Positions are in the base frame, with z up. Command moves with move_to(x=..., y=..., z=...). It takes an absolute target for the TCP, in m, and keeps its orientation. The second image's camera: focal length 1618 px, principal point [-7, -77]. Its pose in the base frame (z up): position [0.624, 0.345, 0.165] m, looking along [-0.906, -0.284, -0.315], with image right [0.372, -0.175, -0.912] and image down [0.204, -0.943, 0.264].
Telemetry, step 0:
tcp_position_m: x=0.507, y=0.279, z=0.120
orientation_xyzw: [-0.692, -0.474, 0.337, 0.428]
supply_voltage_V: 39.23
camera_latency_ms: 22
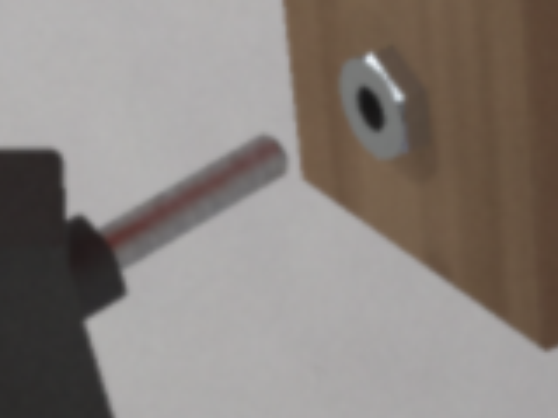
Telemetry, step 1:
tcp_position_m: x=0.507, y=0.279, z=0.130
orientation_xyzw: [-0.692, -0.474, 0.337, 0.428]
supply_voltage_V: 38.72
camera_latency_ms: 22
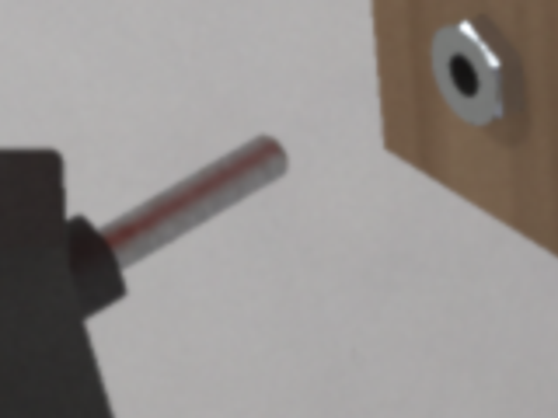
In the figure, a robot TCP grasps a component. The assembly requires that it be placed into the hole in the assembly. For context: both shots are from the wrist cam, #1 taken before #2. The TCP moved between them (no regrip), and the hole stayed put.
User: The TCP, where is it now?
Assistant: x=0.507, y=0.279, z=0.130
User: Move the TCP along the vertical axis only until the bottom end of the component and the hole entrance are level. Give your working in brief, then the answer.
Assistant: Now at x=0.507, y=0.279, z=0.130
Move by x=0.000, y=0.000, z=-0.020
x: 0.507 + 0.000 = 0.507
y: 0.279 + 0.000 = 0.279
z: 0.130 - 0.020 = 0.110
Final answer: move_to(x=0.507, y=0.279, z=0.110)
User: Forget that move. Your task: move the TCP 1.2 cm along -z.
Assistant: move_to(x=0.507, y=0.279, z=0.118)
